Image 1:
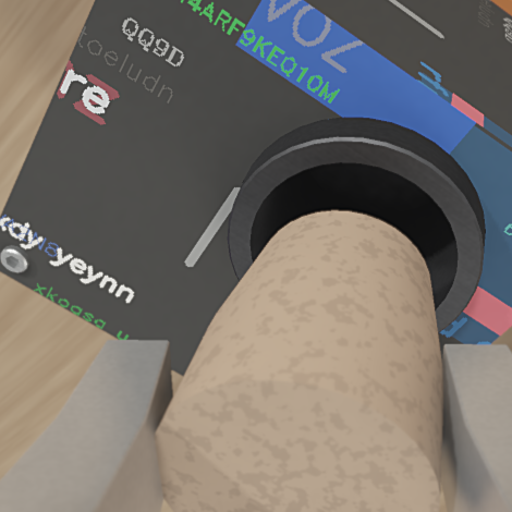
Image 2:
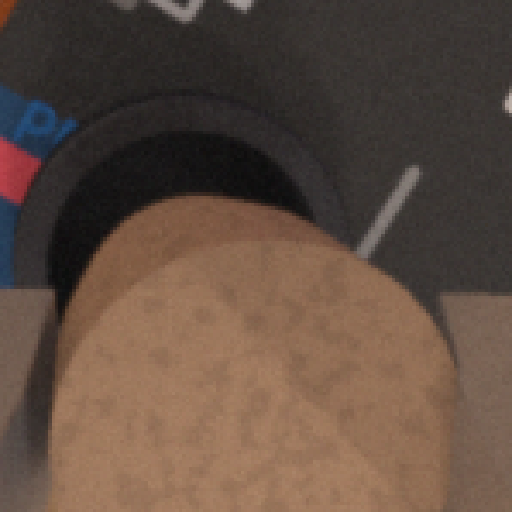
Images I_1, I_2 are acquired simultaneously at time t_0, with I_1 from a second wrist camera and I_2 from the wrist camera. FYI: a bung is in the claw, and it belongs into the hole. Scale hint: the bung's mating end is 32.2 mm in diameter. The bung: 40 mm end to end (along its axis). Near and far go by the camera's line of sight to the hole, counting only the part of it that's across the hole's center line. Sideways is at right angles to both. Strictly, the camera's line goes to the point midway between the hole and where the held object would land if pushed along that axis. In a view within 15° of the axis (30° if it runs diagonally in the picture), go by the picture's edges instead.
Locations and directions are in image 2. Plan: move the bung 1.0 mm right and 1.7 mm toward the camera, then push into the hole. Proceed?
Yes. It's already straight, so go ahead.
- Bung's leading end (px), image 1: [343, 286]
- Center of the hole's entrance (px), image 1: [351, 256]
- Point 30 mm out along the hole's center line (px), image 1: [319, 384]
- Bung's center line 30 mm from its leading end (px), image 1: [307, 429]
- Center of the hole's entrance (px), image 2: [186, 270]
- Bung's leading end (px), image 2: [196, 310]
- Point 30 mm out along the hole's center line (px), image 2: [225, 346]
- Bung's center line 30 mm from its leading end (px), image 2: [241, 403]
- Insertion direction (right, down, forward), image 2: [-0.15, -0.29, 0.94]
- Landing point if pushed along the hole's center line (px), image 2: [184, 286]
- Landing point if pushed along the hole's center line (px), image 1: [353, 246]
